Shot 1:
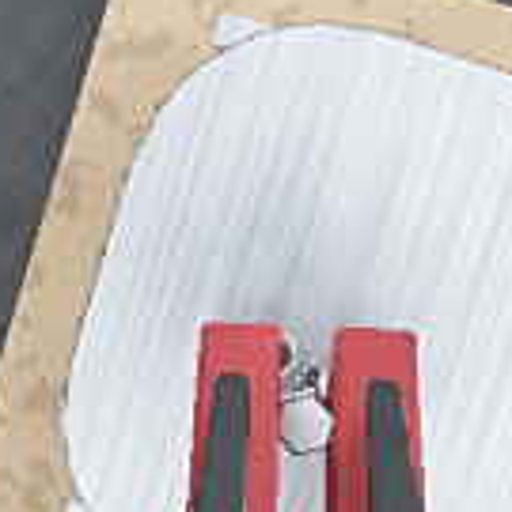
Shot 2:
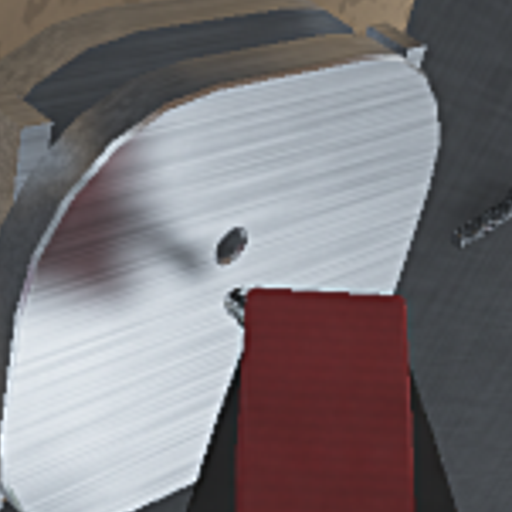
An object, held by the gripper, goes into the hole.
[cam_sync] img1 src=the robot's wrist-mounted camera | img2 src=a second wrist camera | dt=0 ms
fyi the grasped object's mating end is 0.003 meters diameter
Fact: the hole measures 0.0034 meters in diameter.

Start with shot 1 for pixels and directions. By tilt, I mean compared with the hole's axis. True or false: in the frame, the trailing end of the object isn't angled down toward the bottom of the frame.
False
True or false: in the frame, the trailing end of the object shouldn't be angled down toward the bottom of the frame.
True
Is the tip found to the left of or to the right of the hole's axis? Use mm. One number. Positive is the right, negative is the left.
+3.8
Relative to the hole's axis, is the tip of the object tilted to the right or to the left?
right
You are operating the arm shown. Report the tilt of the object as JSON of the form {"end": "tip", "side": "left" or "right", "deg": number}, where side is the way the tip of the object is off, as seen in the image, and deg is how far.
{"end": "tip", "side": "right", "deg": 2.9}
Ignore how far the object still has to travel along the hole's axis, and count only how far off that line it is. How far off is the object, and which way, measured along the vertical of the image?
2.0 mm toward the bottom
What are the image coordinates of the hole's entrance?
[273, 355]
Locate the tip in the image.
[314, 379]
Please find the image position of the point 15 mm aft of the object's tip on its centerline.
[306, 417]
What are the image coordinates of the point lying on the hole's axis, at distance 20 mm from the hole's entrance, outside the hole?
[268, 365]
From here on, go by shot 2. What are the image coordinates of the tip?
[235, 298]
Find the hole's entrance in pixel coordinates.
[231, 246]
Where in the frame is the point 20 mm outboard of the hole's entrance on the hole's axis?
[380, 360]
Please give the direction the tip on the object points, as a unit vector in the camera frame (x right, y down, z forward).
[-0.57, -0.61, 0.56]
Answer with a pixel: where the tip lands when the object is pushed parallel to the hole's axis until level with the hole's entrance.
[216, 284]
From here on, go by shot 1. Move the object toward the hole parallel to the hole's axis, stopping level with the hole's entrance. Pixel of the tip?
[314, 377]
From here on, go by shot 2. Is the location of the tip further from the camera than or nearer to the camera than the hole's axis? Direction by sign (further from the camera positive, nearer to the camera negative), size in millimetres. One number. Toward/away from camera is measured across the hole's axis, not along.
+2.0
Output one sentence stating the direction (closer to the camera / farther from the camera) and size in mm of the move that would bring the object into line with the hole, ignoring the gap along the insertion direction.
Move it 2.0 mm closer to the camera.
